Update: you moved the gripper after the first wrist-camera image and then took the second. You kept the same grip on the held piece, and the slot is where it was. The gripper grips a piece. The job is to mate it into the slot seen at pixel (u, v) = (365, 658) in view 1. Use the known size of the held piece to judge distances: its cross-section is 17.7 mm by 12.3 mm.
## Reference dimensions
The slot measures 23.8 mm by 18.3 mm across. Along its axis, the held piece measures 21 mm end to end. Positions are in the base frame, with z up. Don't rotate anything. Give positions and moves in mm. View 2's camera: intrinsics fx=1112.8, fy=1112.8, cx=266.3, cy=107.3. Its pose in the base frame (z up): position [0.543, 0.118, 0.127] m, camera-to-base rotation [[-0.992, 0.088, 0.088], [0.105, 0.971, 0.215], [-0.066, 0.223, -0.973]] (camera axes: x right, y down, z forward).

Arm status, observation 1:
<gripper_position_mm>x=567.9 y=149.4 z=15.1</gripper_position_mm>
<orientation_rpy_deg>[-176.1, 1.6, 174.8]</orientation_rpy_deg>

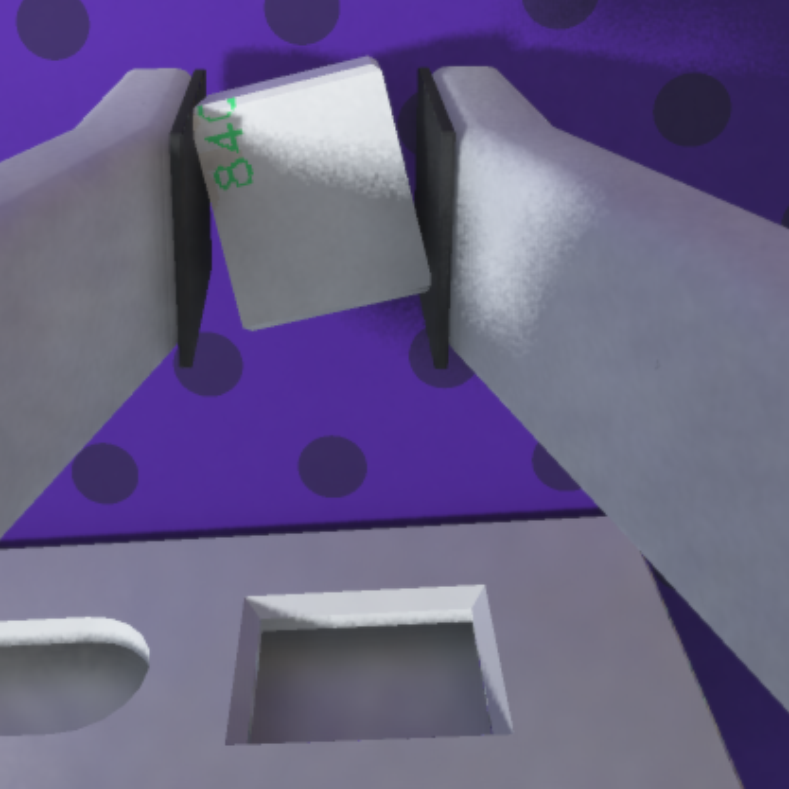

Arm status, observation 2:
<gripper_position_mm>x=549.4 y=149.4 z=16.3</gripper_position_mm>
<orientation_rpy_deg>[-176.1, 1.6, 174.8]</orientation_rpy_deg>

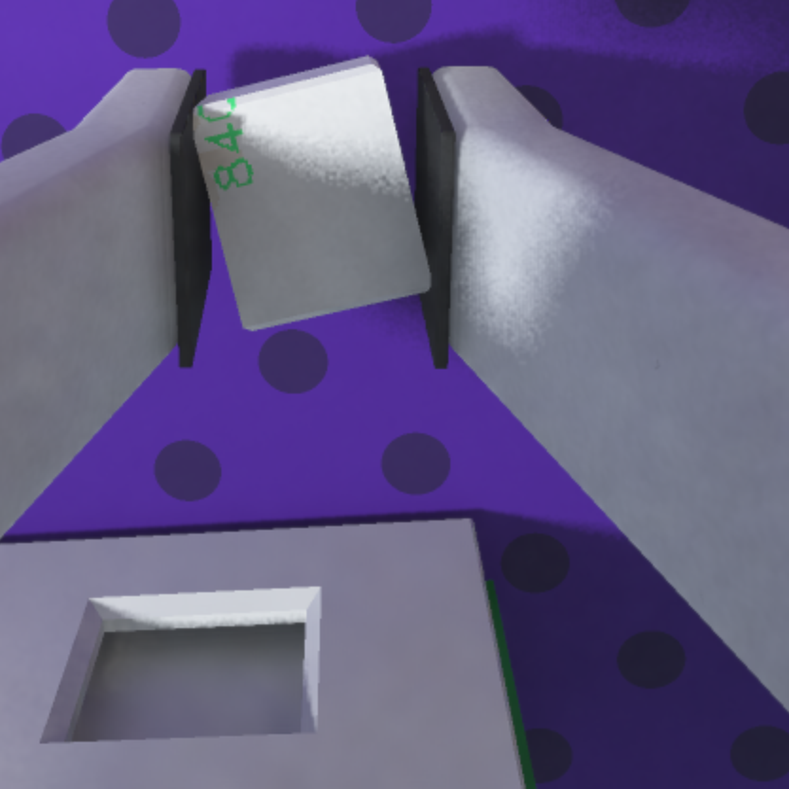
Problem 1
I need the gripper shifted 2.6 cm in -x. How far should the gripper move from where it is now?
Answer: x=-26.0 y=0.0 z=0.0

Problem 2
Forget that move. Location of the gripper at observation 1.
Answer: x=567.9 y=149.4 z=15.1
